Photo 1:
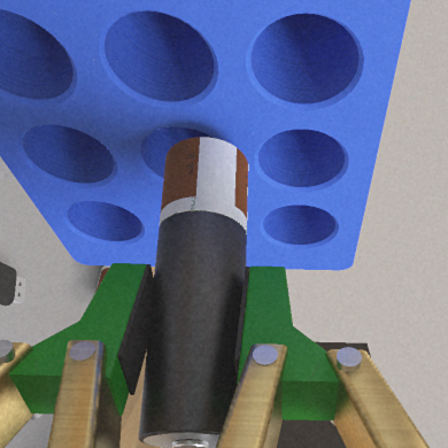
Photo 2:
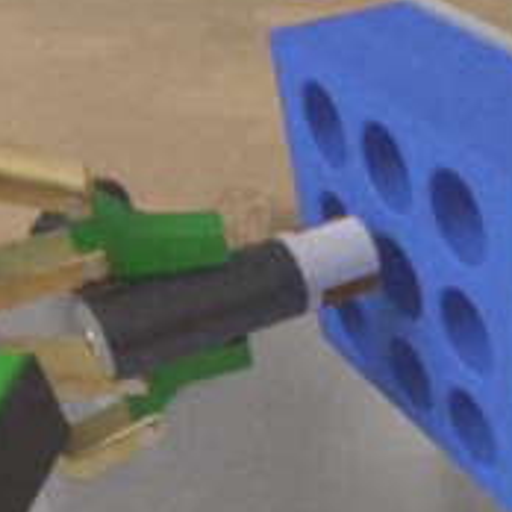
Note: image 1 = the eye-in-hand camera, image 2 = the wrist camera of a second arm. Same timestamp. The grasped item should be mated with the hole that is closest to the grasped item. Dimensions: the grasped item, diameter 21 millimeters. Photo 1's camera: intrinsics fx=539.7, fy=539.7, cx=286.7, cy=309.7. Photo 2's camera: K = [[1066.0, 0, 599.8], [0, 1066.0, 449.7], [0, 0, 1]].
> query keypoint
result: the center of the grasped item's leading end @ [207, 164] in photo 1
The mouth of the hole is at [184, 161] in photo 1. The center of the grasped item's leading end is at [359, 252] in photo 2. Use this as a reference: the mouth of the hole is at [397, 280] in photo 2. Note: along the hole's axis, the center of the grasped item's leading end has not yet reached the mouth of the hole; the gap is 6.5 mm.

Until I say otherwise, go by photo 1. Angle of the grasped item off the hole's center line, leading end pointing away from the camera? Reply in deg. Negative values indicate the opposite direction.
-1
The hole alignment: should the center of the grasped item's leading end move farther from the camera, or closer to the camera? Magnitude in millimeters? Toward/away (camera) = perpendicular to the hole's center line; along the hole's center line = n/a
8.3 mm farther
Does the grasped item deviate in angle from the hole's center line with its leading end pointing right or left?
Left
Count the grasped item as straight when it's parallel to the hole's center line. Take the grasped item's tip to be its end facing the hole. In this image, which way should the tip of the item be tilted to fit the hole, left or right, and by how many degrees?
Right, 2 degrees
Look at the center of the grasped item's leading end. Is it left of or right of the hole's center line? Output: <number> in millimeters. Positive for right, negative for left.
5.9
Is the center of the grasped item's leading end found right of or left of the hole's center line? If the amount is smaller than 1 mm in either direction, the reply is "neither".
Right
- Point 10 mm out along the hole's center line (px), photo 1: [180, 191]
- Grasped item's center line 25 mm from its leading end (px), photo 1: [202, 249]
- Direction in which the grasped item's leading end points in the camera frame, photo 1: [-0.01, -0.92, 0.40]
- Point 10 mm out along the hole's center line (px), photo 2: [364, 292]
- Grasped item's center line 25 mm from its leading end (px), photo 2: [273, 280]
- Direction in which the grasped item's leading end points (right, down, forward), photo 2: [0.75, -0.39, 0.53]
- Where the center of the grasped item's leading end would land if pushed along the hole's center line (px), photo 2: [380, 244]
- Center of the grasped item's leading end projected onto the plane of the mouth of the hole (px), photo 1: [209, 144]
